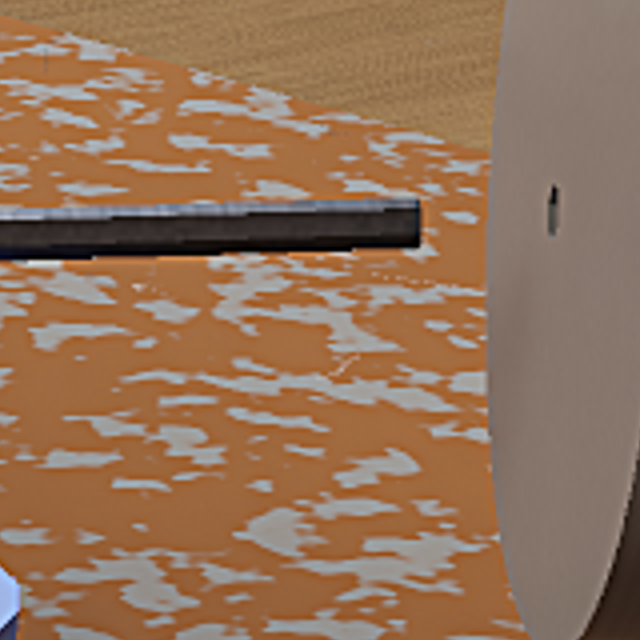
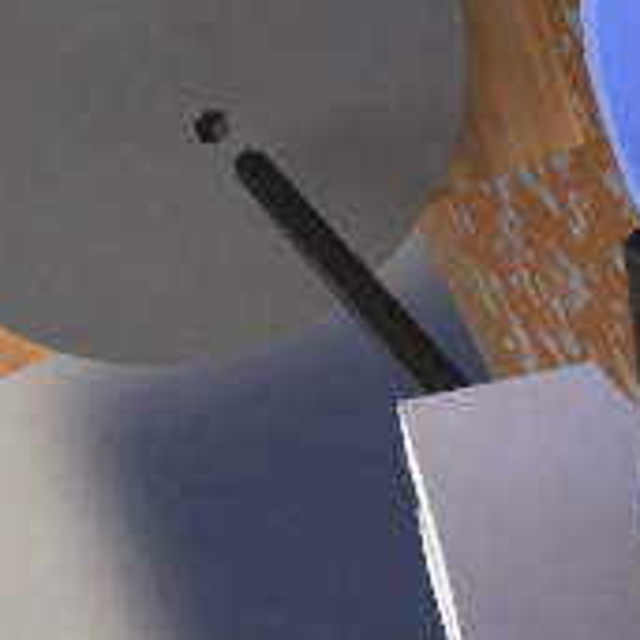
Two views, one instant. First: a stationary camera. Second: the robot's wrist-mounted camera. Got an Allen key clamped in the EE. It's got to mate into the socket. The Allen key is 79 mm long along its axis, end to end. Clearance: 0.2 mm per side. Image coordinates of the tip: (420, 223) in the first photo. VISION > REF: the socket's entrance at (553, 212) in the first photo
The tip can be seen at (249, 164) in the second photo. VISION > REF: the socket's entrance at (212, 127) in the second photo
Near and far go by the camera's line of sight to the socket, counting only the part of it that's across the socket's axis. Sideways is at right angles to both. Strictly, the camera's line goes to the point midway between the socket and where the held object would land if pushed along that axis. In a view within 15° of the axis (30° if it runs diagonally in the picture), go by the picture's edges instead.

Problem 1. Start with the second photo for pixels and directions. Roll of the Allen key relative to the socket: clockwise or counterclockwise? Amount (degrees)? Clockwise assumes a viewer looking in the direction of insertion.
Can't tell exactly from this view: somewhere between 24° clockwise and 5° counterclockwise. A closer look or another angle would help.
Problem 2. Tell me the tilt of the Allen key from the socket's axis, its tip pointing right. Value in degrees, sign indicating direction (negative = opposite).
-5
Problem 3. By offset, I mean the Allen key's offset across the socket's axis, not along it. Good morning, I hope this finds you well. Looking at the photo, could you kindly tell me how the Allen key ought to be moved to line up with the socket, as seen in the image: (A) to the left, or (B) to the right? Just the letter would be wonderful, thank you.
A
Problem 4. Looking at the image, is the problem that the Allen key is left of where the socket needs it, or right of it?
It's right of it.
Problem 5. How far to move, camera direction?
2 mm toward the camera.
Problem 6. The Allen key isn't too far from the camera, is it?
Yes, it is.
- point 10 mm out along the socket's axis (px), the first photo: (413, 205)
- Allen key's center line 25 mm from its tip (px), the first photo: (62, 233)
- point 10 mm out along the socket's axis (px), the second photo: (231, 161)
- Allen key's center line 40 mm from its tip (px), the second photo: (412, 354)
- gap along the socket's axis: 0.9 cm
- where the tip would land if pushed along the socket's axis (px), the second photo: (231, 132)
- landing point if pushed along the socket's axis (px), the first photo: (547, 229)
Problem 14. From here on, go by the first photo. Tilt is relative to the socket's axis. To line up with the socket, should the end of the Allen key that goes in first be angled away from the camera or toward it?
away
